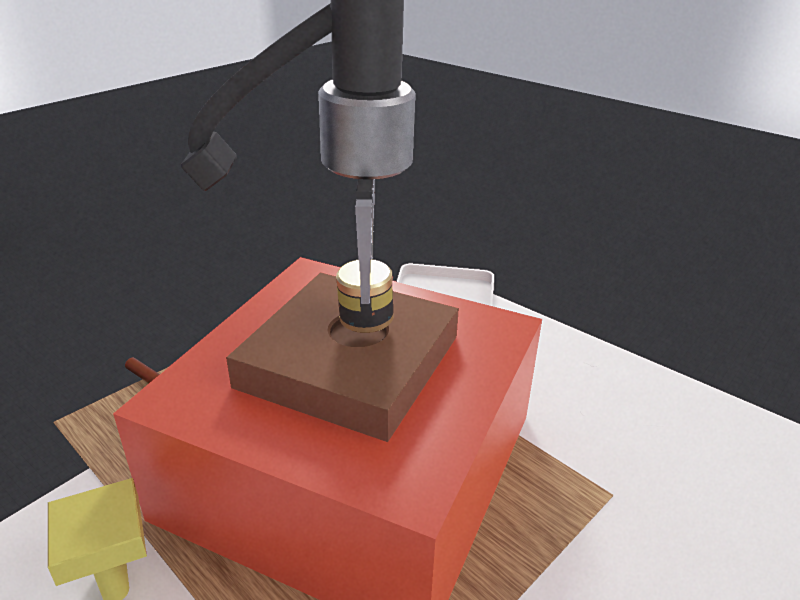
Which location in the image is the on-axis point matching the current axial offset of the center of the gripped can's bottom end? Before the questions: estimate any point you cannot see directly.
[358, 318]
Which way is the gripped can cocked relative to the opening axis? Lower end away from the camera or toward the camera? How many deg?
0°
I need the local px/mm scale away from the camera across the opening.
0.7
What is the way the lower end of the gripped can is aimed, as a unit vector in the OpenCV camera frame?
[0.02, 0.84, 0.54]
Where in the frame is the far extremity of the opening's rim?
[358, 312]
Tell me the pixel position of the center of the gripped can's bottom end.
[366, 318]
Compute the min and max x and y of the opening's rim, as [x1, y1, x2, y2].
[330, 312, 386, 345]
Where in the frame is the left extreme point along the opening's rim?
[330, 329]
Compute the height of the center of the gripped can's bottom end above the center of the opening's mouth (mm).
9.3 mm
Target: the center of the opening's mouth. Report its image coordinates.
[358, 328]
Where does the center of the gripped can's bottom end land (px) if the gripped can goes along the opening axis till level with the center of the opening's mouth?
[367, 328]
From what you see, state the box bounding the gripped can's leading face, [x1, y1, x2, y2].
[342, 305, 391, 333]
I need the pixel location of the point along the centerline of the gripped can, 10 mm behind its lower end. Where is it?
[366, 308]
